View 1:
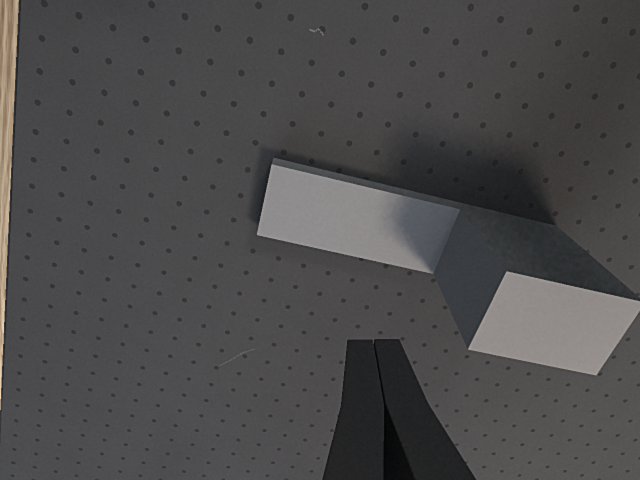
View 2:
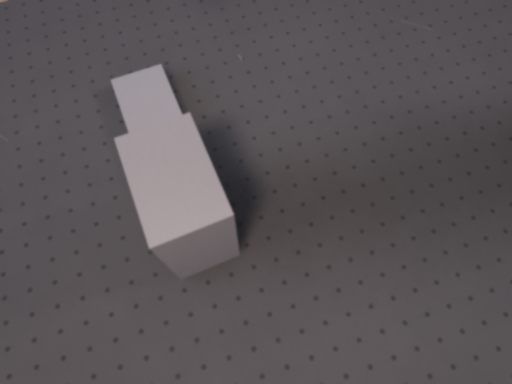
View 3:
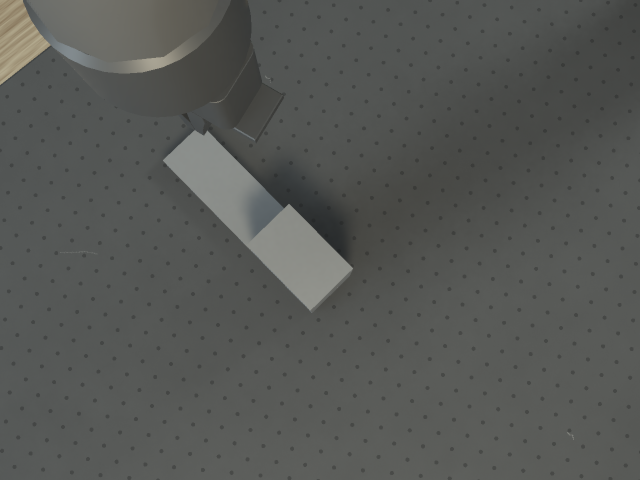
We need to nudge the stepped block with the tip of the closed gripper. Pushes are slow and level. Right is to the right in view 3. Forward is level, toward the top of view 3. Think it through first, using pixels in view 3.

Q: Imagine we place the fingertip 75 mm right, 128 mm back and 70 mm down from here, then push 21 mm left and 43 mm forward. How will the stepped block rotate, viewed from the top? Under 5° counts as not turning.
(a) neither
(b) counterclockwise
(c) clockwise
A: Center of mass: (285, 246)
Path: (351, 363) to (314, 287)
Looking along the push, its line passes 4 mm right of the center of mass.
That leaves almost no lever to turn it.
Answer: a
